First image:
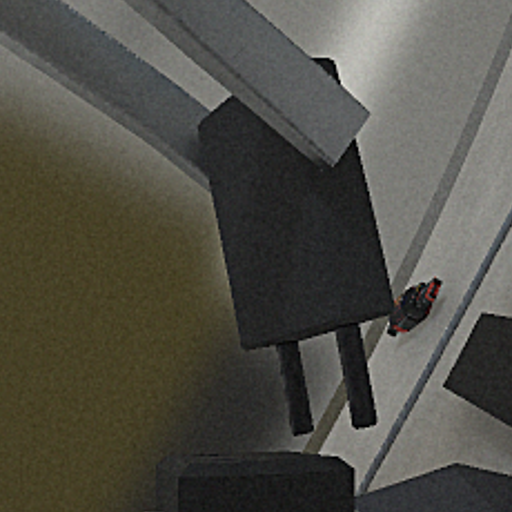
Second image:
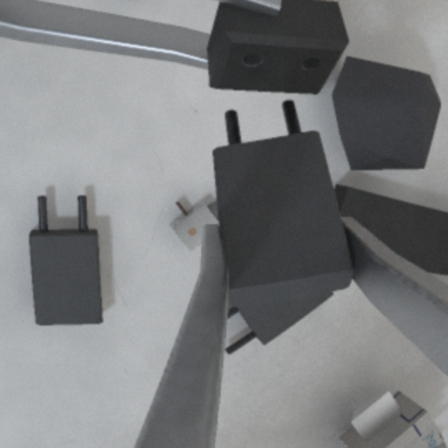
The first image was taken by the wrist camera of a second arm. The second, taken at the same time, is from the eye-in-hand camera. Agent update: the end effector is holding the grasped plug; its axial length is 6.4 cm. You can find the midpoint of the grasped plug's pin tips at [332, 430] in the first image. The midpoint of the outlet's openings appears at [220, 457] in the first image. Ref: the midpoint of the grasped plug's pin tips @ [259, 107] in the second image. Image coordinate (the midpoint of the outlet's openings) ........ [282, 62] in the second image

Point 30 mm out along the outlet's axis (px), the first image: [216, 289]
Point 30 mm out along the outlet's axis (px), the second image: [296, 150]
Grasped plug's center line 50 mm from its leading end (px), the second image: [283, 245]
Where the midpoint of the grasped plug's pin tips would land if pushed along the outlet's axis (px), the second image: [258, 97]
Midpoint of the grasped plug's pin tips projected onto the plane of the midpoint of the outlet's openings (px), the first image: [333, 452]

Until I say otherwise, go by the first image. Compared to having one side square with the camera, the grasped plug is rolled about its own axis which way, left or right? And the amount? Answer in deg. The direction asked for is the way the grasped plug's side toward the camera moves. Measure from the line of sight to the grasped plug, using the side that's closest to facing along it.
Right, 36°

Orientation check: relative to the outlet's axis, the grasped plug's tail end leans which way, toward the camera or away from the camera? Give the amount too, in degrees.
Toward, 2°

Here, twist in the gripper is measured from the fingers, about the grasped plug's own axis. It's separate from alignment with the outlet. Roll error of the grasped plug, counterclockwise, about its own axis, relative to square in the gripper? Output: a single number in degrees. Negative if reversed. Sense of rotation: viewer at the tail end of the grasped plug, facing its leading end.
12

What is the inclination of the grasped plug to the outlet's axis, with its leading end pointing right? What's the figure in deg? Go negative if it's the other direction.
9

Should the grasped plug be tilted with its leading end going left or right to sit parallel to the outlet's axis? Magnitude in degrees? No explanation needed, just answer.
Left, 9°

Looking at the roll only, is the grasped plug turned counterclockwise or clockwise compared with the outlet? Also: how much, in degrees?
Counterclockwise, 19°

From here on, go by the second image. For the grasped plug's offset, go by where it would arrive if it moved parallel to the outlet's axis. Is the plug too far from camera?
Yes

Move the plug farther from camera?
No
